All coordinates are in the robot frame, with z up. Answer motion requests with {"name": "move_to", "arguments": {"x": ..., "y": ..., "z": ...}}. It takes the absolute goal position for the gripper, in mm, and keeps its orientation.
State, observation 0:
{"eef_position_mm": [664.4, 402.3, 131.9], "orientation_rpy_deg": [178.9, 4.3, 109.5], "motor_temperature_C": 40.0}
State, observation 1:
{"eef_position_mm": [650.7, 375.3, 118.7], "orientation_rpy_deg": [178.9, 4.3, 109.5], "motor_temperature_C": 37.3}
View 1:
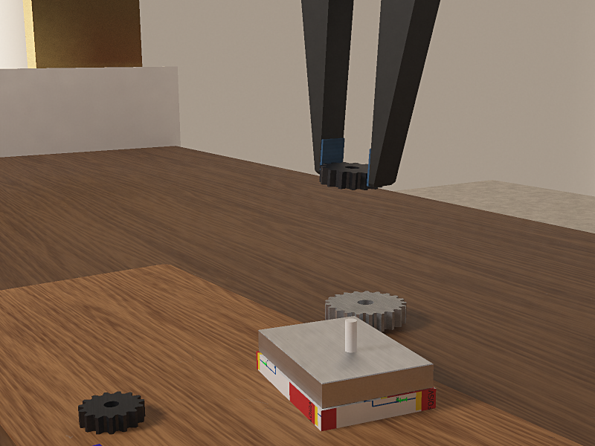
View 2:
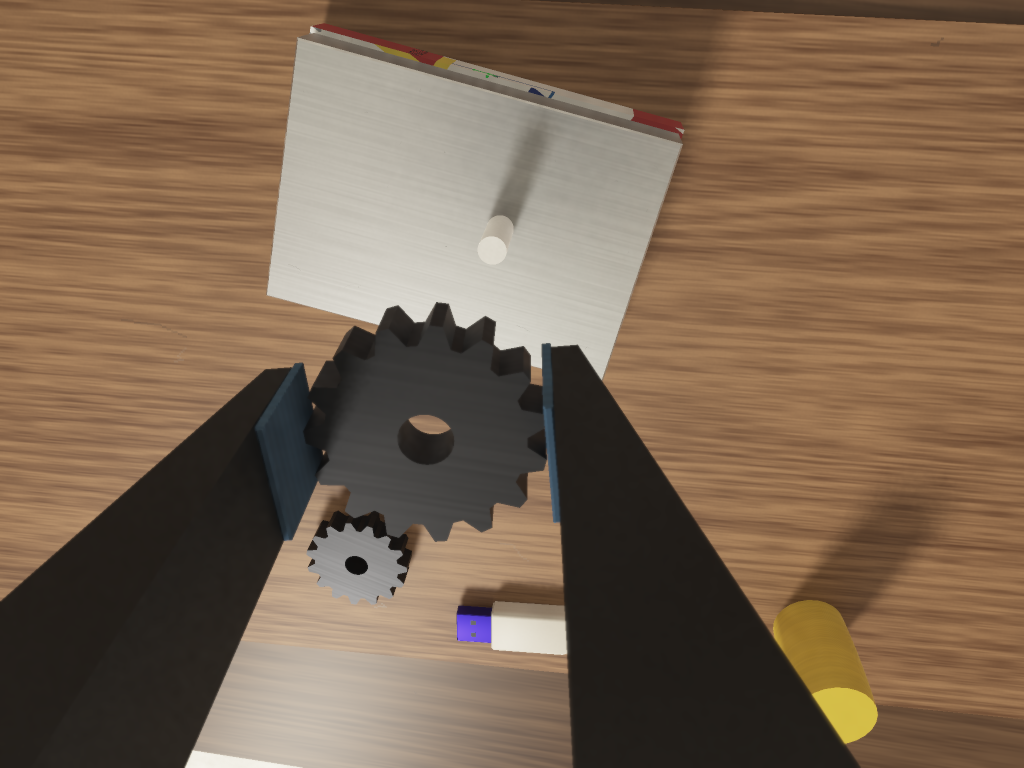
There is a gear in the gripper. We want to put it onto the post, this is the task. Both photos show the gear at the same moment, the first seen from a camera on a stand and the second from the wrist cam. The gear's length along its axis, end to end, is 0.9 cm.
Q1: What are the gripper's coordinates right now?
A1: [650.7, 375.3, 118.7]

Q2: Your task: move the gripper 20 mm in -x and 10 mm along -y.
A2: {"name": "move_to", "arguments": {"x": 630.7, "y": 365.3, "z": 118.7}}

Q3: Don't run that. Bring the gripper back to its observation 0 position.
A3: {"name": "move_to", "arguments": {"x": 664.4, "y": 402.3, "z": 131.9}}
